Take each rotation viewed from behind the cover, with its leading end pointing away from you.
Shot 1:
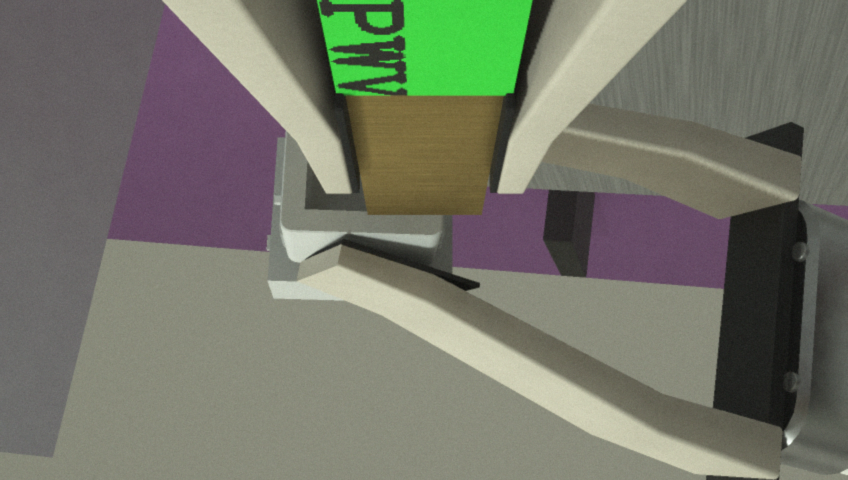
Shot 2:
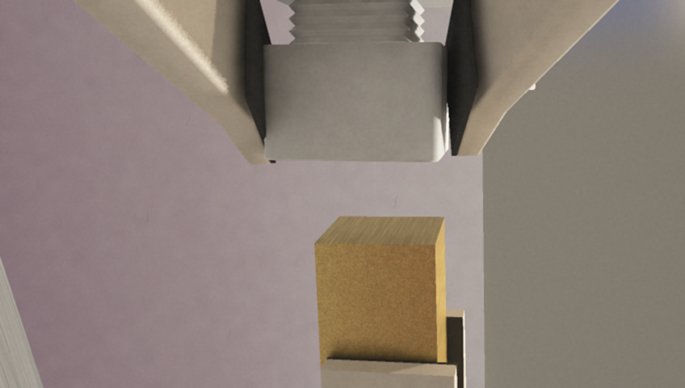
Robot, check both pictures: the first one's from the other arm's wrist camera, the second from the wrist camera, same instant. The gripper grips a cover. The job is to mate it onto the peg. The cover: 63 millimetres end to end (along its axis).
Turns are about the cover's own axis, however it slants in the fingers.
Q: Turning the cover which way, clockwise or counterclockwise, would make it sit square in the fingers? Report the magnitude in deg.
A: counterclockwise, 9.6°
